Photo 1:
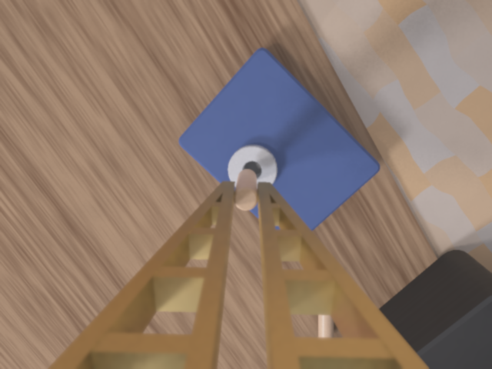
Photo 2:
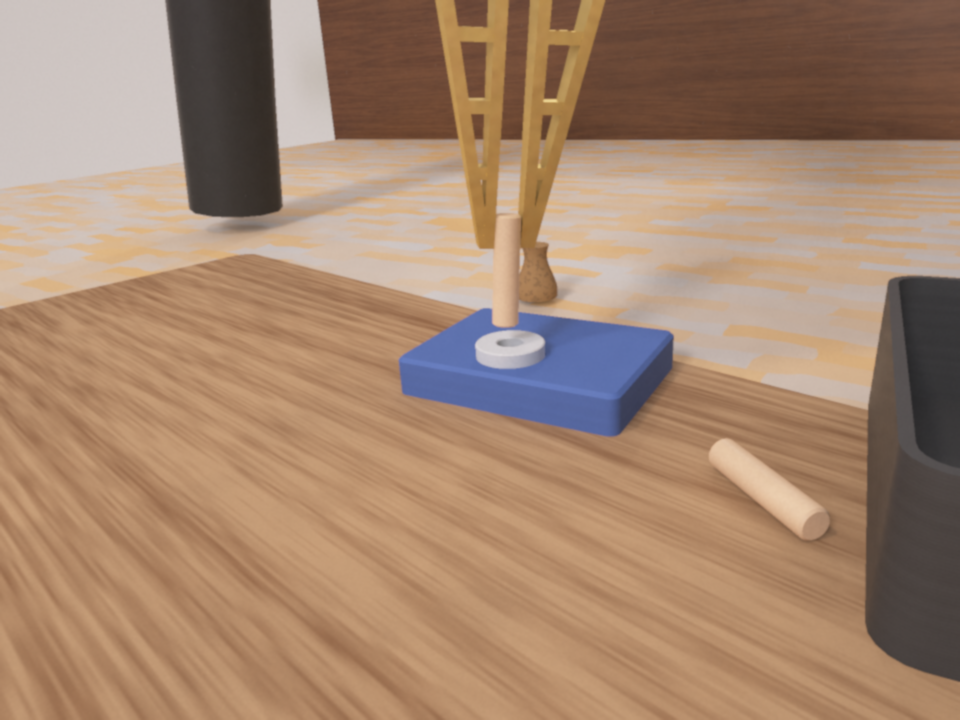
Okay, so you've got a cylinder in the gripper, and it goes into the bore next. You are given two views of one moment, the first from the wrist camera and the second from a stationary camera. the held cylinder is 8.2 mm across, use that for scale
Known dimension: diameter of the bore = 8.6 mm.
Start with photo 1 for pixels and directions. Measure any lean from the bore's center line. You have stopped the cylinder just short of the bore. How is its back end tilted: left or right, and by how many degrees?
Right, 4°
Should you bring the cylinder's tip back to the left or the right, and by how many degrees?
The right, 4°
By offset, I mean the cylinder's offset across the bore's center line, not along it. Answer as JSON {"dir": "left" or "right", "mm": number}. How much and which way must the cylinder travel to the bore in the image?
{"dir": "right", "mm": 2}
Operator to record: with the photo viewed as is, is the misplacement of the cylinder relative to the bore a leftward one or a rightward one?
Leftward
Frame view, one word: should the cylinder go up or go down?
up
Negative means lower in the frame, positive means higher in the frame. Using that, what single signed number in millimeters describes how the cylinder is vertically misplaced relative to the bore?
-2 mm
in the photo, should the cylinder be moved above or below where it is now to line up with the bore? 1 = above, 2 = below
1
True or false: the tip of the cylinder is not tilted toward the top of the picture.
True
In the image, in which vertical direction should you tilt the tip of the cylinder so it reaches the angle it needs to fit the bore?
Up
